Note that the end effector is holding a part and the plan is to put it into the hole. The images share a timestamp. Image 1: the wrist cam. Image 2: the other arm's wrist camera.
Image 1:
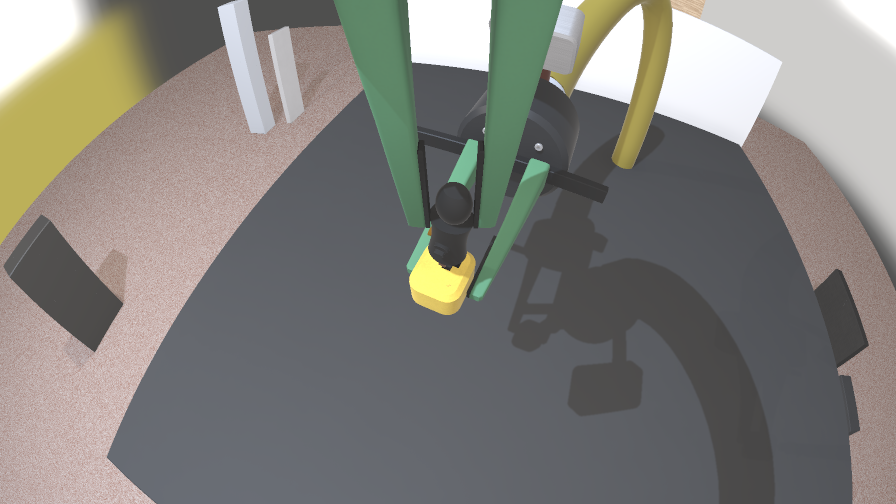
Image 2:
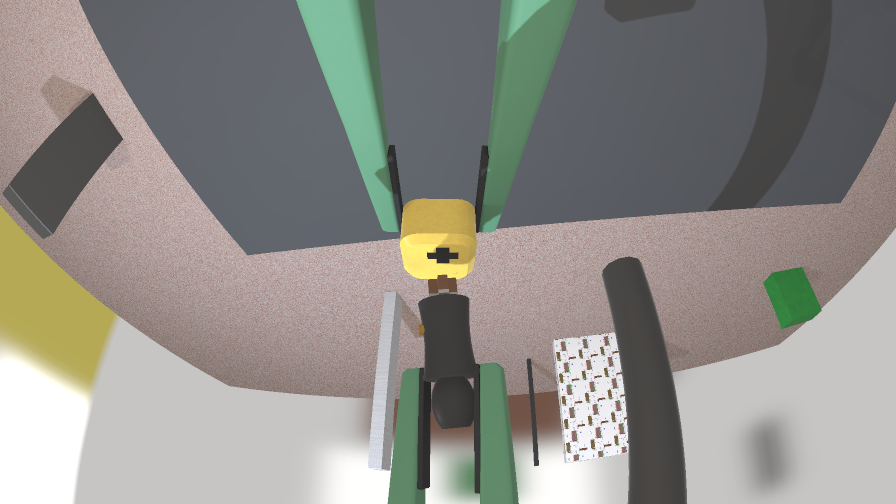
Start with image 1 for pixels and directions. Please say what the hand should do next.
Tilt the part's tail end 4° left and 5° to the far side, pivoting on its leading end. Shift the part 1.7 mm right and 3.2 mm to the far side. Then slide it straight in.
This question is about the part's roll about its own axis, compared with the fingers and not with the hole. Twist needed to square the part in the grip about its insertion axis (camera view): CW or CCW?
CCW
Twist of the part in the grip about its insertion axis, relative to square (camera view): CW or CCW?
CW
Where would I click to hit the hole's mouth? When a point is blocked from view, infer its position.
[450, 260]
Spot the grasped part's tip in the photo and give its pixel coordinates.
[446, 258]
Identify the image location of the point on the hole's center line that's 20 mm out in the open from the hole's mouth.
[450, 234]
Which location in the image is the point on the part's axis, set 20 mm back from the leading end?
[449, 233]
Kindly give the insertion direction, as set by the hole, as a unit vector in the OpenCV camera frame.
[0.00, 0.55, 0.84]
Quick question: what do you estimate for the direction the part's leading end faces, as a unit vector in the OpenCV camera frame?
[-0.07, 0.48, 0.88]
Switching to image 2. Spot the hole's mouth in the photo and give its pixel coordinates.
[442, 255]
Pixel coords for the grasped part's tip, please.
[441, 280]
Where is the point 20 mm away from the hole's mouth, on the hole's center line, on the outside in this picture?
[442, 314]
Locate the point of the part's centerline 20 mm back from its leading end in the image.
[447, 340]
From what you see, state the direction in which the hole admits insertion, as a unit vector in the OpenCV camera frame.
[0.00, -0.86, 0.52]
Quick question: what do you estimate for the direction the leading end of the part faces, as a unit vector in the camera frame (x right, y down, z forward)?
[-0.09, -0.88, 0.47]
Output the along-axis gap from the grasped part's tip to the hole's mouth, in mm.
7.0
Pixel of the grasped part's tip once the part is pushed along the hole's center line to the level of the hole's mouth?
[442, 261]
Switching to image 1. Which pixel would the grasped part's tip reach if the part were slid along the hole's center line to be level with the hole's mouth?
[446, 266]
